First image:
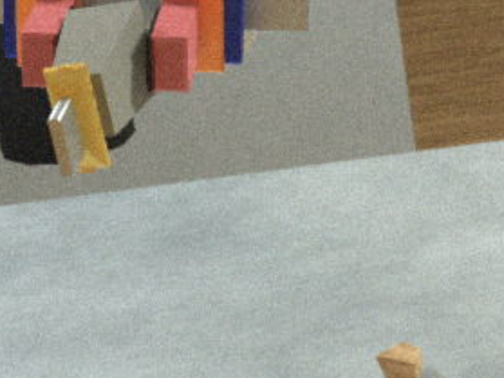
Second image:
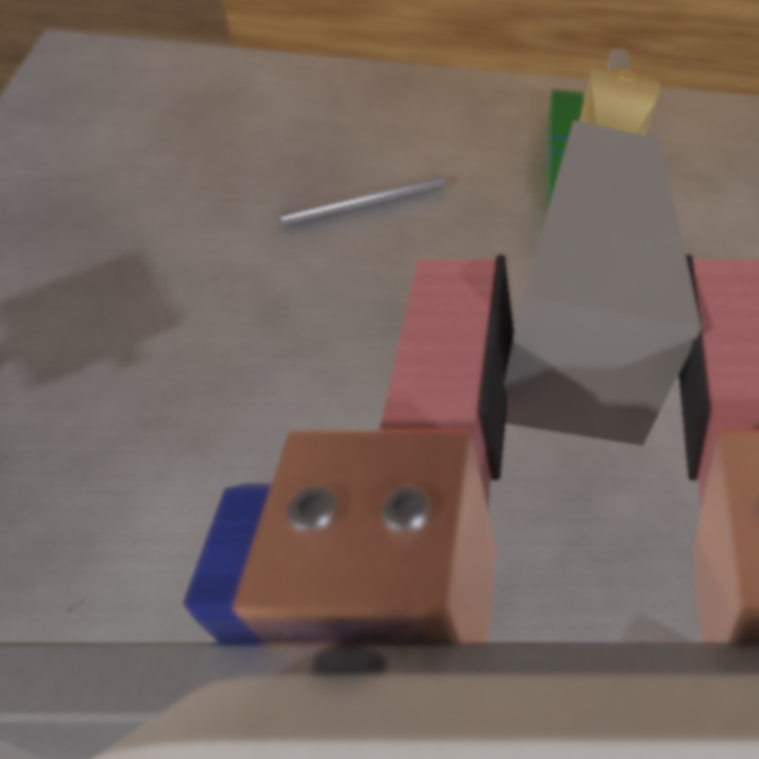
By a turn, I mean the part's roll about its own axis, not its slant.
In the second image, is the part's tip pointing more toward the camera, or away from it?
away

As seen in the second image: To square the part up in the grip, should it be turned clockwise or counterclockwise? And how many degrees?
12° counterclockwise

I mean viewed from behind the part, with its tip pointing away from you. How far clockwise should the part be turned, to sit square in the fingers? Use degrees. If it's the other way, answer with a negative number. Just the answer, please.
-12

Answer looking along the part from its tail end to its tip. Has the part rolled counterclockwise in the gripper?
no
